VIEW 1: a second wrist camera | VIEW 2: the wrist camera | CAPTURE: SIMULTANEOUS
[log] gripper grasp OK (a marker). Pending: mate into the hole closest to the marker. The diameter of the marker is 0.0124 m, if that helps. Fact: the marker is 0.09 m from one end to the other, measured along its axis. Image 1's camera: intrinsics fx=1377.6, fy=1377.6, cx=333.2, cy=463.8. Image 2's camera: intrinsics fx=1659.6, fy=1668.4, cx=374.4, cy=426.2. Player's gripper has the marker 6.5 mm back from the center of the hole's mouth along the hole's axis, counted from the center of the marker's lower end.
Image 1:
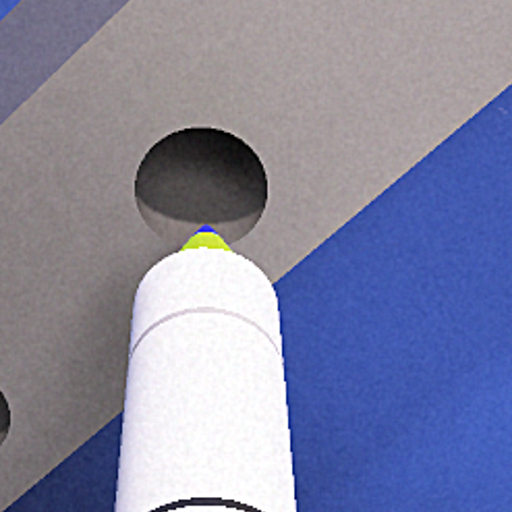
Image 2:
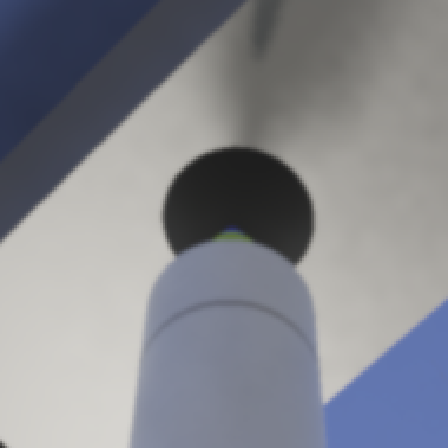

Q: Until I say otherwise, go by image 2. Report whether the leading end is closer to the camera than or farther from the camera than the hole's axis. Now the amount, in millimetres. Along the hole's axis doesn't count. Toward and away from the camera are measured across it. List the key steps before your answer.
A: Image 2: leading end at [232, 234], hole at [238, 219]
Image 1: leading end at [206, 231], hole at [201, 190]
Let g be the gap along the axis, d the offset away from image 2's camera, and s the offset to the right in image 2
s ≈ -0.4 mm
In image 2 it looks 1.3 mm out along the axis: 0.37 g + 0.93 d = 1.3
In image 1 it looks 3.8 mm out along the axis: 0.41 g - 0.89 d - 0.22 s = 3.8
Solving: g = 6.5 mm, d = -1.2 mm
Answer: 1.2 mm closer
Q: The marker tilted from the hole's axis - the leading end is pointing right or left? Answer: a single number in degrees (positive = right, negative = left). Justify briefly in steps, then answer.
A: Leading end at [232, 234]
30 mm back along its center line: [229, 407]
If it were straight, that would be at [209, 407]
The difference has a component of 19.2 px right
At about 15.21 px/mm, that's 19.2 / 15.21 = 1.3 mm
Its rear end leans asin(1.3 / 30) = 2° that way, so its leading end points left
Answer: -2
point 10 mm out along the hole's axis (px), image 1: [205, 235]
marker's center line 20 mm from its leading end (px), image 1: [206, 334]
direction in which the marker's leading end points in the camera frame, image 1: [-0.08, -0.57, 0.82]
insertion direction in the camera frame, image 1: [-0.12, -0.57, 0.81]
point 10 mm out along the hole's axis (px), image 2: [232, 266]
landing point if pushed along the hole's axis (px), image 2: [236, 205]
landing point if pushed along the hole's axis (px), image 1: [203, 202]
